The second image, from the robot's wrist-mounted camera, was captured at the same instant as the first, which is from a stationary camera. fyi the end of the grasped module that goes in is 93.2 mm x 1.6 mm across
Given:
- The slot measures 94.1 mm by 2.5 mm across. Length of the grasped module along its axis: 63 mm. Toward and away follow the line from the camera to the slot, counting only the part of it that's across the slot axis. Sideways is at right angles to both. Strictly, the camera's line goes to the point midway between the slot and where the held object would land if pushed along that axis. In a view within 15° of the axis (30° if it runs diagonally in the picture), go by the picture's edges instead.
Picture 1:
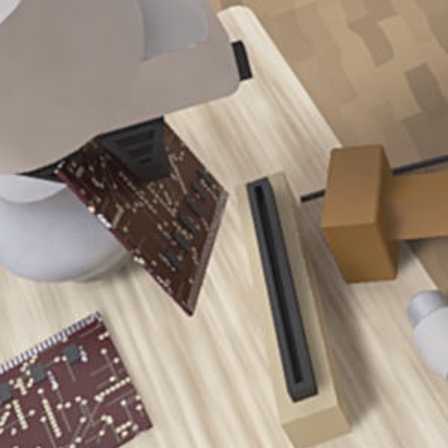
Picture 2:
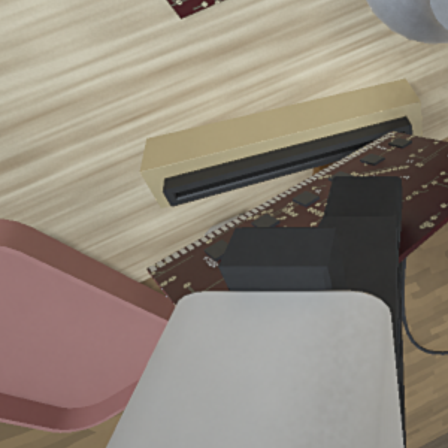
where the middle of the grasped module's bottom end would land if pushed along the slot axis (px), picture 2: [284, 136]
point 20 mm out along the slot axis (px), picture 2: [306, 196]
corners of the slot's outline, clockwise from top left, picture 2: [179, 193], [402, 133], [402, 137], [181, 197]
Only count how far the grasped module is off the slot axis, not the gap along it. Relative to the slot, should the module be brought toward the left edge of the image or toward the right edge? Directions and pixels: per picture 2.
It should be brought toward the right edge.
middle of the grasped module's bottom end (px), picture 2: [294, 187]
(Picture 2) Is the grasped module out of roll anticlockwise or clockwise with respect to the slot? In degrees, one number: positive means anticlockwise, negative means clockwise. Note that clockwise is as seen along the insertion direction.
-2
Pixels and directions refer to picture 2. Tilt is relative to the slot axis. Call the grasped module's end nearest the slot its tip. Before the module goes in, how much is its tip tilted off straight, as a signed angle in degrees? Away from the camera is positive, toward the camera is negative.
+23°
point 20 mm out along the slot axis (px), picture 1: [261, 246]
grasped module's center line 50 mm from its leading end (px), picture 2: [388, 227]
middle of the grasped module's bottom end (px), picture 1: [211, 250]
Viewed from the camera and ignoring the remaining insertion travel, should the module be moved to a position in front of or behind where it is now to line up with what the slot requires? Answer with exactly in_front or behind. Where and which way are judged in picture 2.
behind
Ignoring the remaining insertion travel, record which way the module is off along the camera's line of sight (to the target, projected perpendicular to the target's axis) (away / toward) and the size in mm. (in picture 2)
Toward, 16 mm
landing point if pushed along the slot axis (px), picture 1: [237, 296]
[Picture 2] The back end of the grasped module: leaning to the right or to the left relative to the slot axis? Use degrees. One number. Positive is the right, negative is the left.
+26
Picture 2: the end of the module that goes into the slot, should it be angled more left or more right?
right
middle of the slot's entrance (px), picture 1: [276, 276]
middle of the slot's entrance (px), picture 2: [299, 163]
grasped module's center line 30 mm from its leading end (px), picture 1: [156, 187]
